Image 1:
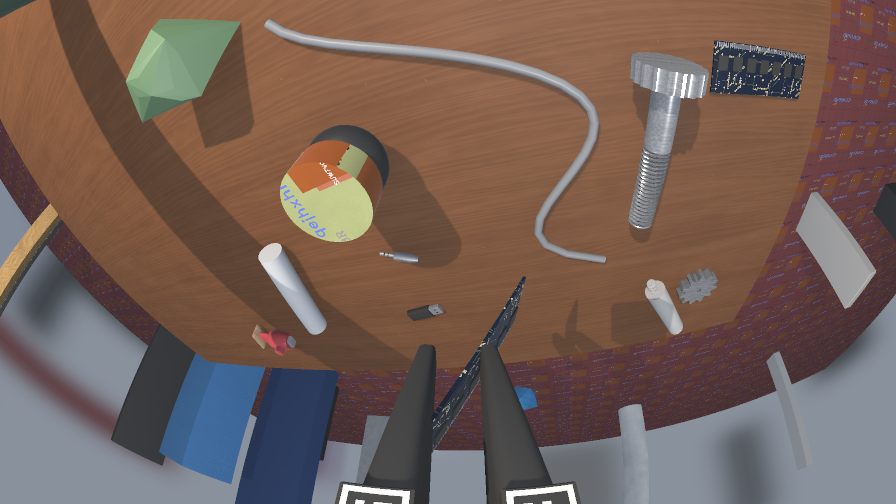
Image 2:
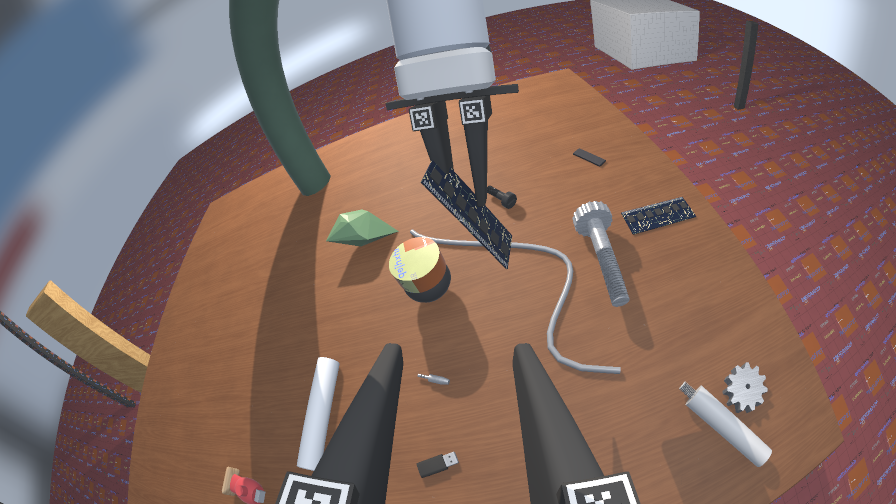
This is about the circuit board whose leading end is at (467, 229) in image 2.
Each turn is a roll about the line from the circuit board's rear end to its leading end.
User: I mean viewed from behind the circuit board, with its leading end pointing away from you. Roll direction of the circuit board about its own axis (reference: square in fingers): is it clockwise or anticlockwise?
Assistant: Clockwise
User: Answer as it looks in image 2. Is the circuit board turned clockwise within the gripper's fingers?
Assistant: No
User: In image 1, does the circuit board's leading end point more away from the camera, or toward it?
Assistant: Away
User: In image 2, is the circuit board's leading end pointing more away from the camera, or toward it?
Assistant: Toward
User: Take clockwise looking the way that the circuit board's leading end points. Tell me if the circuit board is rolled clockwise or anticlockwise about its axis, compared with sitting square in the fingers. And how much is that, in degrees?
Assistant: Clockwise, 30°
